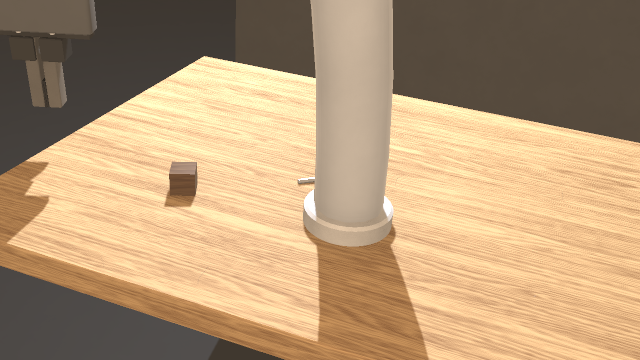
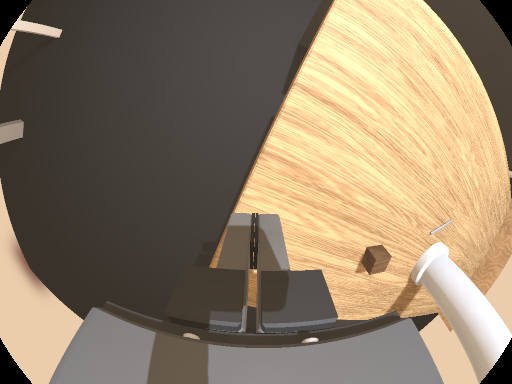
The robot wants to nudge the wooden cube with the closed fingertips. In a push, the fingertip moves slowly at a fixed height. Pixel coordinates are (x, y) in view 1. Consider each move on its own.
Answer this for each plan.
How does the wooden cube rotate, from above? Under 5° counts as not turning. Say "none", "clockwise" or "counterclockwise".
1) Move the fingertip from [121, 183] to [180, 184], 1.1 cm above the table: counterclockwise
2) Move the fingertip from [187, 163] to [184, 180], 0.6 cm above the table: none
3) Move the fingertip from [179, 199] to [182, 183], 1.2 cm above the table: none
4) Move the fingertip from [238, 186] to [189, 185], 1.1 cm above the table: clockwise
